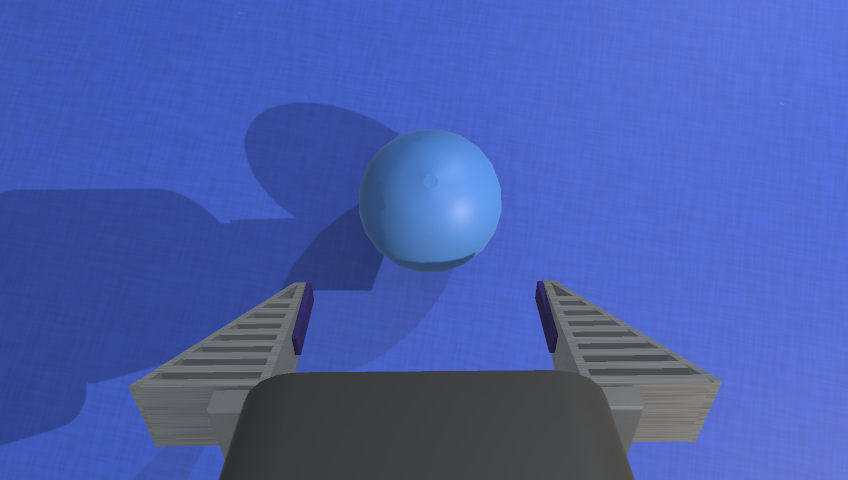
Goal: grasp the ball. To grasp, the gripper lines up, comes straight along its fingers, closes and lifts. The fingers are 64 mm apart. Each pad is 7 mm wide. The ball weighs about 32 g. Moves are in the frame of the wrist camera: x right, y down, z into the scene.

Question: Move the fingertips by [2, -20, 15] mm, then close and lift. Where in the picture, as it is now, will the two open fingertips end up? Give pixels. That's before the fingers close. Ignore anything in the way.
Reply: [328, 222] and [532, 220]

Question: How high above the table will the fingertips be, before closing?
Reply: 30 mm

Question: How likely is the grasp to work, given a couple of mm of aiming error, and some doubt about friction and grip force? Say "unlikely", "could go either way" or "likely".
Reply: could go either way
